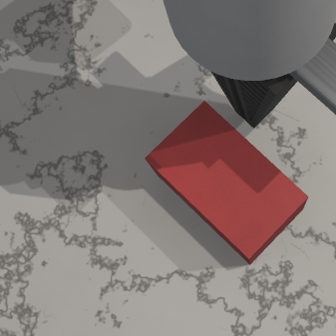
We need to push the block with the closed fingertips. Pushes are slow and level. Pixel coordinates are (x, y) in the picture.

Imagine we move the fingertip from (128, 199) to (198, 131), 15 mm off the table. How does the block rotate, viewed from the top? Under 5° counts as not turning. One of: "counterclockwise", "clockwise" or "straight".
clockwise
